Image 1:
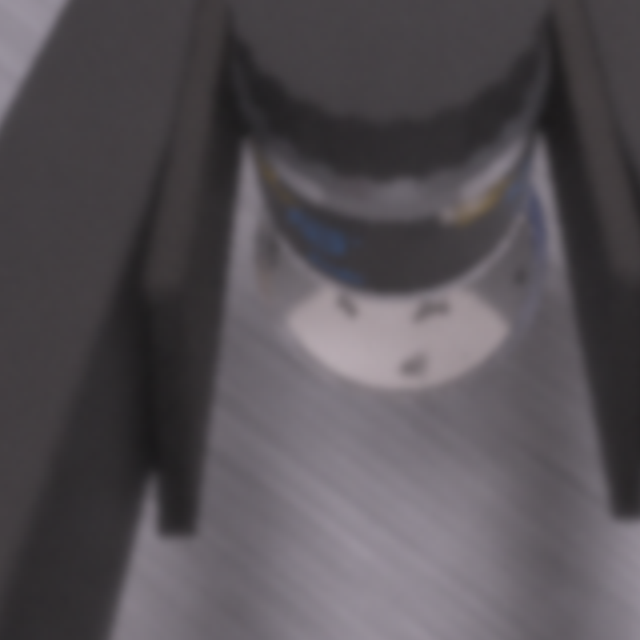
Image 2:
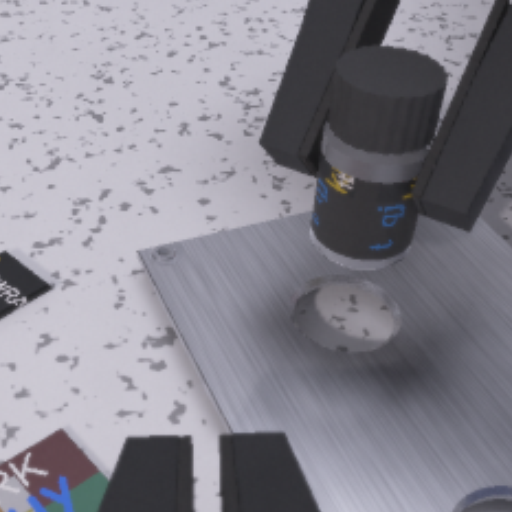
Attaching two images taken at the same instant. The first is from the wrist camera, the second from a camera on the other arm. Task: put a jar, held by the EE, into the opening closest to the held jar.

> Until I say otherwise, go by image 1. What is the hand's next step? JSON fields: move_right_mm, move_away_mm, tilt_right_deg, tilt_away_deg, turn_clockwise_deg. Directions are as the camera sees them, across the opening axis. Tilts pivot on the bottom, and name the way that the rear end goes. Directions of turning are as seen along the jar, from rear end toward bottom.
{"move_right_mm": 0.4, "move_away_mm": -0.1, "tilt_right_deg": 0, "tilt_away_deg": 0, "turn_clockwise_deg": 0}
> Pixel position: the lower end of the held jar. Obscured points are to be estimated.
(394, 170)
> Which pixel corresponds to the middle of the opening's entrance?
(401, 243)
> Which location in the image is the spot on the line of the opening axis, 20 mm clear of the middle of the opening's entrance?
(400, 175)
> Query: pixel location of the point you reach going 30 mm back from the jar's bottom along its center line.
(390, 31)
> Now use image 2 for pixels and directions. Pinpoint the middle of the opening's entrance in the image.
(344, 311)
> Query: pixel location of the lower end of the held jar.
(358, 243)
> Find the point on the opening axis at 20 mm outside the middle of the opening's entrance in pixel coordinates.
(356, 247)
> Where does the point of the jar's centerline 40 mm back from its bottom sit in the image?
(389, 80)
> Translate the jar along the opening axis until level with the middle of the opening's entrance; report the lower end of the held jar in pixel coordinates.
(346, 312)
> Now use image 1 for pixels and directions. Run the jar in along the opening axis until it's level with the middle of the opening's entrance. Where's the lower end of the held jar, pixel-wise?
(396, 242)
